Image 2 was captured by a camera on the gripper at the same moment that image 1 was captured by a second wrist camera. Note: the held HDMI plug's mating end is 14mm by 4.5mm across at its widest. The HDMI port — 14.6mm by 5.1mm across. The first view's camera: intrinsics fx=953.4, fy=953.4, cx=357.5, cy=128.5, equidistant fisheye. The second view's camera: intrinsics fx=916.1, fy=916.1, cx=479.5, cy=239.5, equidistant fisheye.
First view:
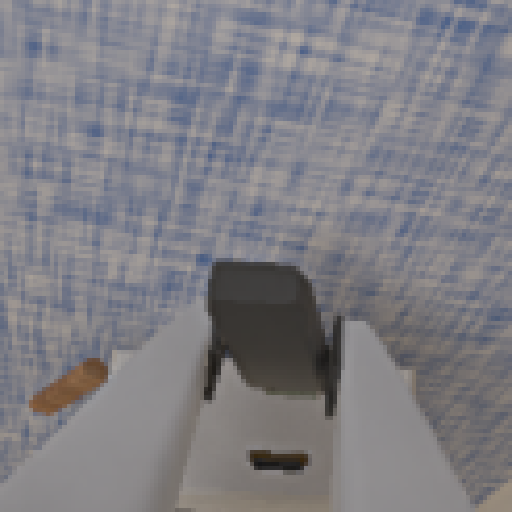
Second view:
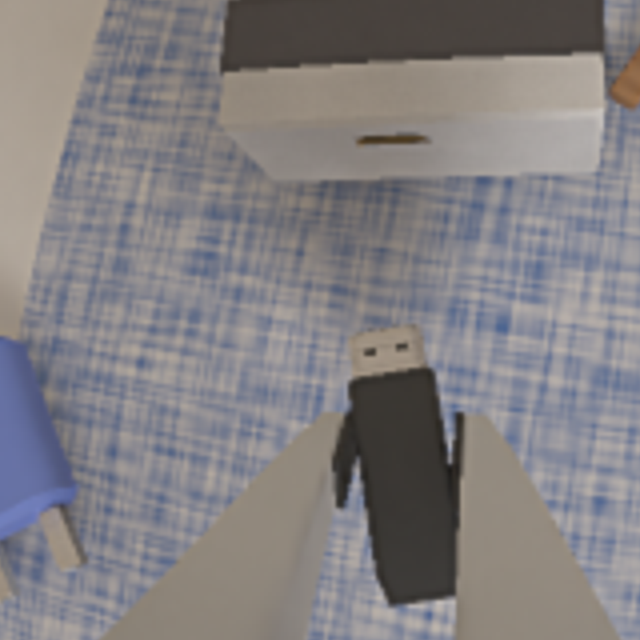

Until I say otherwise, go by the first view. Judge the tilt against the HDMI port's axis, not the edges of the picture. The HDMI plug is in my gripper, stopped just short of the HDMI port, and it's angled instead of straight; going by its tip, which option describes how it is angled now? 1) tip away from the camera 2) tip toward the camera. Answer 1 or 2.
1
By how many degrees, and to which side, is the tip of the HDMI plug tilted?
10° to the right
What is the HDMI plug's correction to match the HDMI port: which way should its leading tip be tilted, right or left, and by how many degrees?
Left, 10 degrees
